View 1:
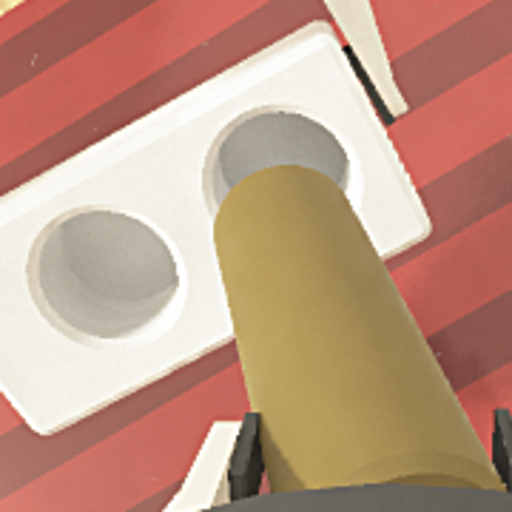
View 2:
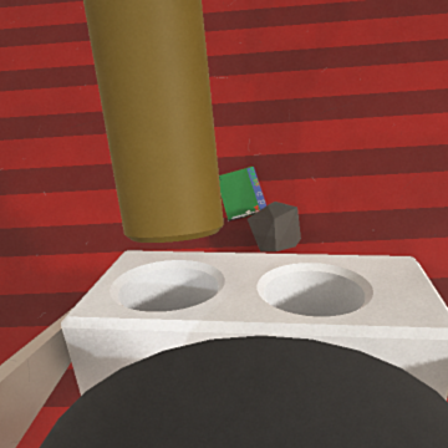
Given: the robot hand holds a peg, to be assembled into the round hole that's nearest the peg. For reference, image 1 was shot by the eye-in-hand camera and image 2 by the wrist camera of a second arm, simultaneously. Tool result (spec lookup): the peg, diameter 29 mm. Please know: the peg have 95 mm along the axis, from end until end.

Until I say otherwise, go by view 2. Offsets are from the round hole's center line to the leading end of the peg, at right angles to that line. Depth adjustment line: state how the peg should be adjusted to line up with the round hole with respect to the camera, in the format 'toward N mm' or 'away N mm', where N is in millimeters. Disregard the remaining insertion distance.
toward 3.9 mm

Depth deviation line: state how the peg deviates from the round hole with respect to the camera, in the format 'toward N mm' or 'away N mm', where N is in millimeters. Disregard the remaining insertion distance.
away 3.9 mm

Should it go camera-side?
Yes.

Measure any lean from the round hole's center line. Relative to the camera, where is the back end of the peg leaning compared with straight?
Away from the camera

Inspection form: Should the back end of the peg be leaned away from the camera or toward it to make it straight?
The back end should be leaned 11° toward the camera.

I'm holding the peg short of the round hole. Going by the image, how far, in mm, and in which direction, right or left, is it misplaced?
3.8 mm, right
